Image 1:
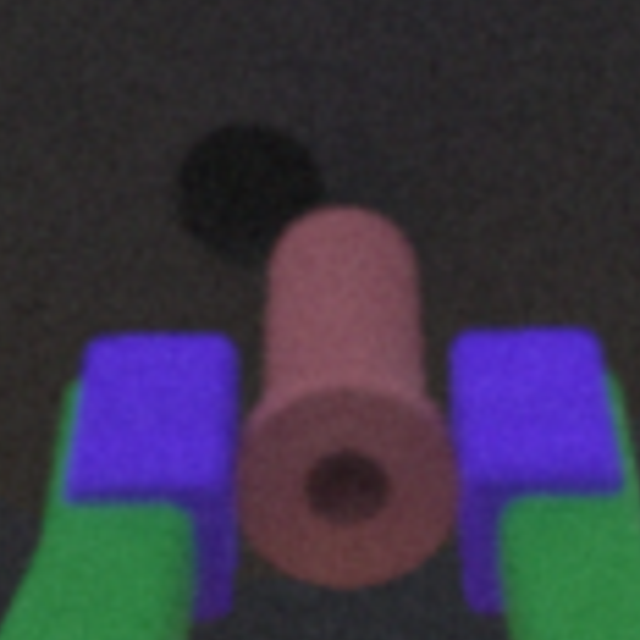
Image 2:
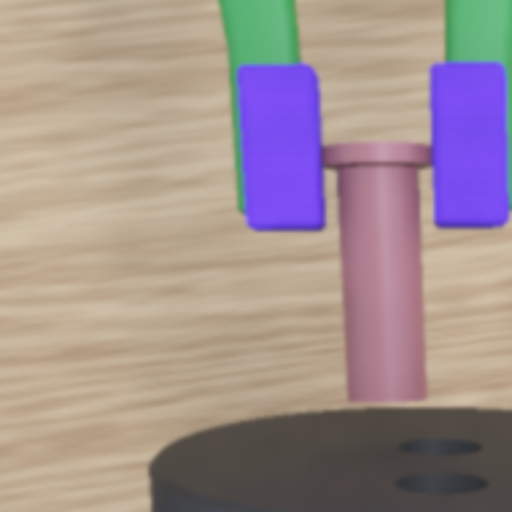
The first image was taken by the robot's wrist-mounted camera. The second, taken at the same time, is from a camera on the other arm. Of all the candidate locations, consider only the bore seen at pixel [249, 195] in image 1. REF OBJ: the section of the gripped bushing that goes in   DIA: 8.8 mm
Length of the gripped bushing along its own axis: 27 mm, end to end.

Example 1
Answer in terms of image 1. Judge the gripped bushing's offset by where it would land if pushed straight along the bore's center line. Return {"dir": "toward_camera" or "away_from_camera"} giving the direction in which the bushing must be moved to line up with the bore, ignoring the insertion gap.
{"dir": "toward_camera"}
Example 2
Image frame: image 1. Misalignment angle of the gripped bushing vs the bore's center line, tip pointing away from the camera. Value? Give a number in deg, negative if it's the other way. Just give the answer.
-5
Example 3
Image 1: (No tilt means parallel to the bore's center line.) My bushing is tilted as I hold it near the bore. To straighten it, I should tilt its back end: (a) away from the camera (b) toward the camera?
b
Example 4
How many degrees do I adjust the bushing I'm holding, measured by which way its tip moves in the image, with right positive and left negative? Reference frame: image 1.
3°
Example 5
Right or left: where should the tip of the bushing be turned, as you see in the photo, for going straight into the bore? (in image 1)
right
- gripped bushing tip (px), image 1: (343, 276)
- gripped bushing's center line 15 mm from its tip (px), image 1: (345, 387)
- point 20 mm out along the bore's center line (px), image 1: (229, 303)
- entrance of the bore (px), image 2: (440, 446)
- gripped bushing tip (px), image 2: (387, 400)
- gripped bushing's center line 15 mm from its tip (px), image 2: (381, 261)
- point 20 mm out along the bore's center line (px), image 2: (439, 259)
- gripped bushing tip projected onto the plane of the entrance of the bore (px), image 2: (387, 440)
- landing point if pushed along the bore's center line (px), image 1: (345, 252)
